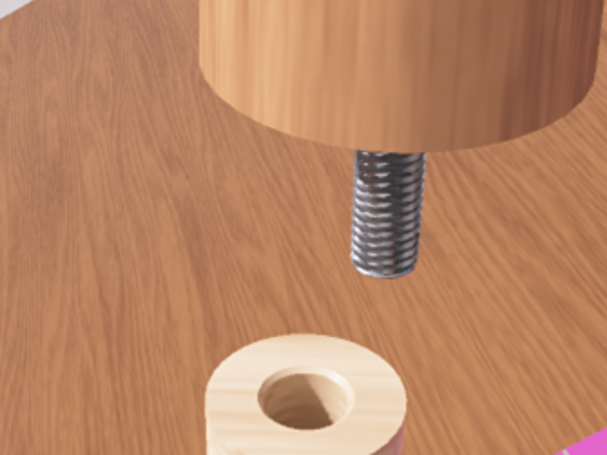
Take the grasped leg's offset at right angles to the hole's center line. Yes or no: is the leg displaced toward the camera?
No

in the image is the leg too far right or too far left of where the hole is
too far right

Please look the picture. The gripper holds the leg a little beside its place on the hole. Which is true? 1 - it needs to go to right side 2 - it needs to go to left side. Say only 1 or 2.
2

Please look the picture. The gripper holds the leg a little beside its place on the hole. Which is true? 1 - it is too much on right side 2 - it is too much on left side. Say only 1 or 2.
1
